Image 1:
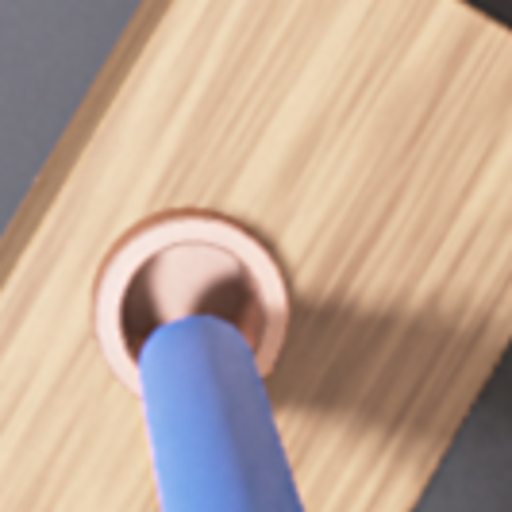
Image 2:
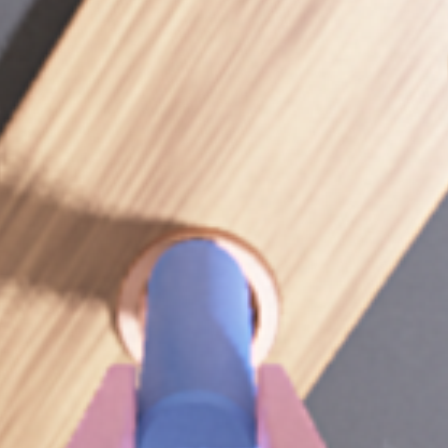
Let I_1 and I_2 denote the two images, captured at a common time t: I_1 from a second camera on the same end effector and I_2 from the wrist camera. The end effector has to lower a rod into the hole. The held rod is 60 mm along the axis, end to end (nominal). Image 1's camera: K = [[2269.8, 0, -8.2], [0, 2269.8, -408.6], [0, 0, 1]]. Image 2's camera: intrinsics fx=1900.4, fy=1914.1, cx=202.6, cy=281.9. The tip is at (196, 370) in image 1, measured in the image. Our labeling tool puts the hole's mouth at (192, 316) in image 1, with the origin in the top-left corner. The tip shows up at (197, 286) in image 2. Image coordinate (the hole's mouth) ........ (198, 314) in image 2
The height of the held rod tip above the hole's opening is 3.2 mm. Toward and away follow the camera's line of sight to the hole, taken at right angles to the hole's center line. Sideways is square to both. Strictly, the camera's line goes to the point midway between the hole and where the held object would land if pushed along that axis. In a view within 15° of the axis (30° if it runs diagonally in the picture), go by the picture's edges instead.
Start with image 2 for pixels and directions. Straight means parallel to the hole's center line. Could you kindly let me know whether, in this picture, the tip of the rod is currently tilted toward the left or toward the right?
The tip is tilted toward the left.

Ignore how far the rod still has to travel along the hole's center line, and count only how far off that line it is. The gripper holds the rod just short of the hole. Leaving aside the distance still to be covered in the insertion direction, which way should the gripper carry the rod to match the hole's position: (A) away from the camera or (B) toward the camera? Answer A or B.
A

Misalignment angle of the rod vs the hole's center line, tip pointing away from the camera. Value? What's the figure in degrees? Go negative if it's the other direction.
1
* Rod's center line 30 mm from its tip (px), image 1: (226, 486)
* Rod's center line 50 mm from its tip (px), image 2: (196, 419)
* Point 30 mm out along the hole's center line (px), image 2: (180, 391)
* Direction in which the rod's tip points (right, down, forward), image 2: [0.00, -0.26, 0.97]
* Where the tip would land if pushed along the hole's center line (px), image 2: (199, 279)
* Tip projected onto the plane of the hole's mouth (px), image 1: (192, 360)

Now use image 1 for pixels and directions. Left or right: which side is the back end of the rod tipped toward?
Left

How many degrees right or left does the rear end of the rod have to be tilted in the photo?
4° right.

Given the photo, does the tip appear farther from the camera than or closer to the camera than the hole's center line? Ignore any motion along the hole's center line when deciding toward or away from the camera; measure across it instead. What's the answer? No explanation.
Farther

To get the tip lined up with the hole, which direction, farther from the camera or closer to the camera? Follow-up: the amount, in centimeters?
Closer, 0.42 cm
